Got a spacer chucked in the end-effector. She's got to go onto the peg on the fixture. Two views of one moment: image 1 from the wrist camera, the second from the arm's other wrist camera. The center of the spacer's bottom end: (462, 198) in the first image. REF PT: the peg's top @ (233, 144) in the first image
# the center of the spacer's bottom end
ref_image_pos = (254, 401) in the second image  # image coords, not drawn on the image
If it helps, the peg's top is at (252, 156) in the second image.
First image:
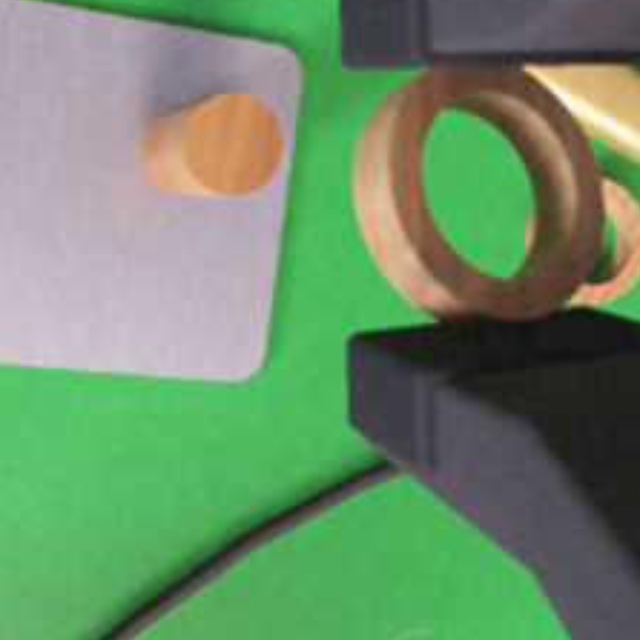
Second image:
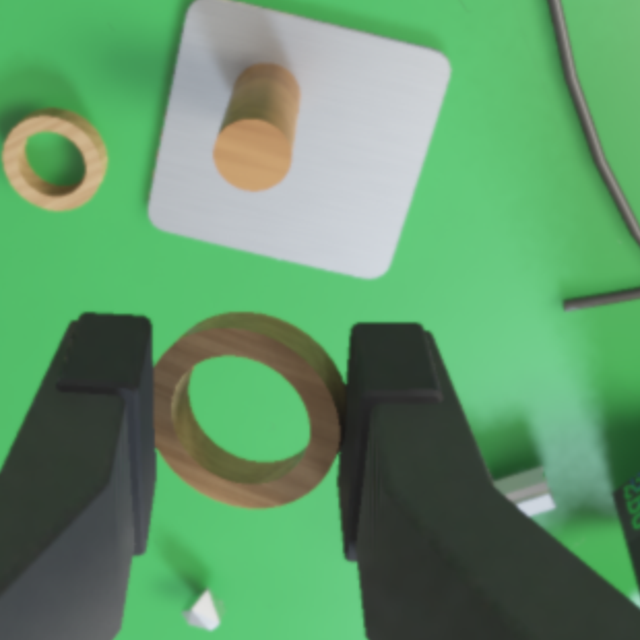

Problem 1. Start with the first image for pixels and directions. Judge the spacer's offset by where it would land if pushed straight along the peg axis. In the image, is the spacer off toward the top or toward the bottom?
Bottom

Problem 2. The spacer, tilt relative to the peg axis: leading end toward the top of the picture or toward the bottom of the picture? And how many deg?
Down, 13°

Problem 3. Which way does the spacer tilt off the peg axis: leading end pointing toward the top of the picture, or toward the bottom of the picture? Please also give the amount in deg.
Down, 13°

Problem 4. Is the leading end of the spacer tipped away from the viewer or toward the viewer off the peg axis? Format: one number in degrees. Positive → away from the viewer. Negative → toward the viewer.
-13

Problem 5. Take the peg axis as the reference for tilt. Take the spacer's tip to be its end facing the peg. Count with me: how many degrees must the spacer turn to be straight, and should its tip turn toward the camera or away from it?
13 degrees, away from the camera.

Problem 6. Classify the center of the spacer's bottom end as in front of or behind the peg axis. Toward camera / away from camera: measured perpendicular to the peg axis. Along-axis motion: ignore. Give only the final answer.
Behind
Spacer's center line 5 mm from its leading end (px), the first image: (494, 186)
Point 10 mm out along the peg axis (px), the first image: (251, 142)
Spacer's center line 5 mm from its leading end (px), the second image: (241, 418)
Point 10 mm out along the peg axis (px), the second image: (247, 178)
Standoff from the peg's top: 77 mm
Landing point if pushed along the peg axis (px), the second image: (291, 151)
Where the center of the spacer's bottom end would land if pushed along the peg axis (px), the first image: (246, 194)

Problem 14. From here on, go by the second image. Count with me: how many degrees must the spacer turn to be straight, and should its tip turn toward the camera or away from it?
11 degrees, toward the camera.

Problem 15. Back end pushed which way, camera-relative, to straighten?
Away from the camera.
